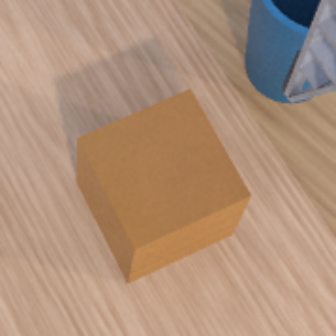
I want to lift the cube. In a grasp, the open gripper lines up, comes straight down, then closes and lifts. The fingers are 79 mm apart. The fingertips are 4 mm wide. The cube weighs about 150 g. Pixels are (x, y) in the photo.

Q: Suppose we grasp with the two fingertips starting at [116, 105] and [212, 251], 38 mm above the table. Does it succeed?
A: Yes
